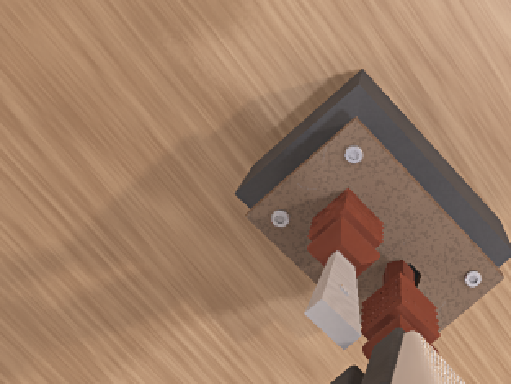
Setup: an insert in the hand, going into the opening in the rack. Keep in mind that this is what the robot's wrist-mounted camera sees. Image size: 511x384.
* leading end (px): [397, 272]
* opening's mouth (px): [405, 278]
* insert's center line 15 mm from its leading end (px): [399, 303]
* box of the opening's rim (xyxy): [389, 263, 421, 292]
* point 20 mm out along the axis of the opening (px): [407, 317]

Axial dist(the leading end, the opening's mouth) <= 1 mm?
yes
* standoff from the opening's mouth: 0.3 mm
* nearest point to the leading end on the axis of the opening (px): [405, 278]
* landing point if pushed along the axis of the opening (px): [397, 271]

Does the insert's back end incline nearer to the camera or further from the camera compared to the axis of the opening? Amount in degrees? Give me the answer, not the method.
further, 3°

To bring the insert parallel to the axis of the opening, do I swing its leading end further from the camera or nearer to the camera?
further

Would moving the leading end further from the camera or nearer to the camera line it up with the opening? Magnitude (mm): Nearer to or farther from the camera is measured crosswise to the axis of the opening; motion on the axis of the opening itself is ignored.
further, 1.8 mm

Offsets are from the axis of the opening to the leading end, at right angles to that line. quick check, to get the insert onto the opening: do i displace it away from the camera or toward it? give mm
away from the camera, 1.8 mm

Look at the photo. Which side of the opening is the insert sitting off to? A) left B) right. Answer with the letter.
A

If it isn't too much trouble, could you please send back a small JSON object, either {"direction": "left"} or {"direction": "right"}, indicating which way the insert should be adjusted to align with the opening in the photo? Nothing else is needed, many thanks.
{"direction": "right"}
